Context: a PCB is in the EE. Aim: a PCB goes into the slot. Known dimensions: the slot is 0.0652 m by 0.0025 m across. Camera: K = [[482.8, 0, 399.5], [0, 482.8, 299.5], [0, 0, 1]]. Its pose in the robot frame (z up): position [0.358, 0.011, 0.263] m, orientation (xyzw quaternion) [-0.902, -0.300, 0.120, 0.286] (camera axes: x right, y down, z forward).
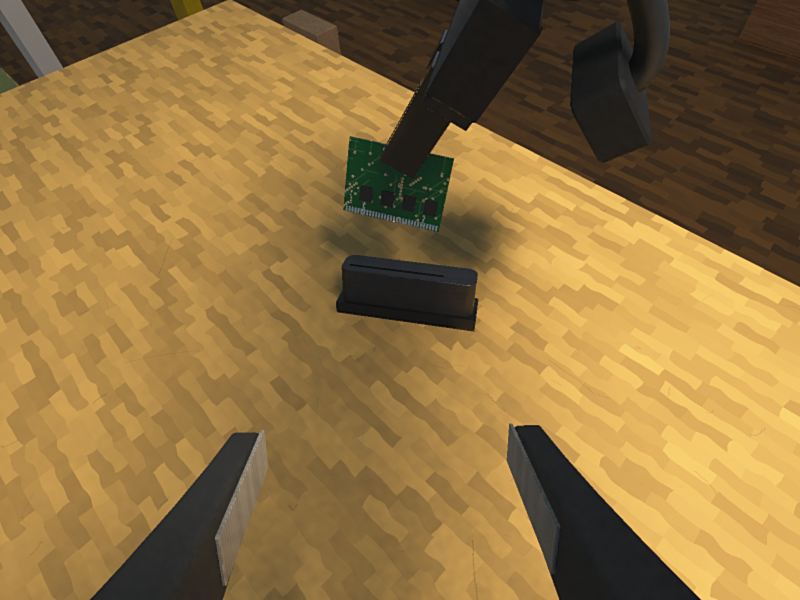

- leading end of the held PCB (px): [390, 220]
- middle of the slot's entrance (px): [396, 270]
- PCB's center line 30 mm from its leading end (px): [397, 176]
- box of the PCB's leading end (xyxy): [344, 209, 437, 232]
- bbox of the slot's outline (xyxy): [349, 263, 443, 277]
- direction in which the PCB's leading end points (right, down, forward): [-0.14, 0.82, 0.56]
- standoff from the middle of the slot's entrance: 33.4 mm
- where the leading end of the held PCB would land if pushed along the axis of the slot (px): [389, 265]
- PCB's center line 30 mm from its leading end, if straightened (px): [391, 175]

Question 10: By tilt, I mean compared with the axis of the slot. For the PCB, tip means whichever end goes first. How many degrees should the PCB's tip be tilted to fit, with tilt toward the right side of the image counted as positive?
7°

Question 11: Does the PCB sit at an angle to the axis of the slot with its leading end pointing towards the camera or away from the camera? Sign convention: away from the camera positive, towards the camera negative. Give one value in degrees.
0

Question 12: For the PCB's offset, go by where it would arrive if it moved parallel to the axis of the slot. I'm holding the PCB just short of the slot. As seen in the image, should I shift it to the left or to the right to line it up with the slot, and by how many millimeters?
To the right, 4.2 mm

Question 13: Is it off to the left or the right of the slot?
left

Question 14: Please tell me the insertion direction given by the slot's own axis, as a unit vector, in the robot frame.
[0.15, -0.31, -0.94]

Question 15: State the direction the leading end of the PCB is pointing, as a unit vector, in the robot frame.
[0.06, -0.38, -0.92]

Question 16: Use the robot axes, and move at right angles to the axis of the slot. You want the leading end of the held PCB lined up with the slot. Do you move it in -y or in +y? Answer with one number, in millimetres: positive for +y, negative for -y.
-2.4

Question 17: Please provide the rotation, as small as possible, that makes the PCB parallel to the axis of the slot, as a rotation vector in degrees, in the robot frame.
[4, -5, 2]

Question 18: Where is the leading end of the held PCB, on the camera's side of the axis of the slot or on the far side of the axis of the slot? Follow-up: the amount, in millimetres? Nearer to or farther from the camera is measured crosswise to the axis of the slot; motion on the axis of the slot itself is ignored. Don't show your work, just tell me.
far side, 6.7 mm

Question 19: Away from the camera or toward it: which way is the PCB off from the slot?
away

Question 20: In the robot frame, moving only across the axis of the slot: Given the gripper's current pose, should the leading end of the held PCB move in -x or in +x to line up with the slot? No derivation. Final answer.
+x
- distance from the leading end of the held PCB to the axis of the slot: 7.9 mm
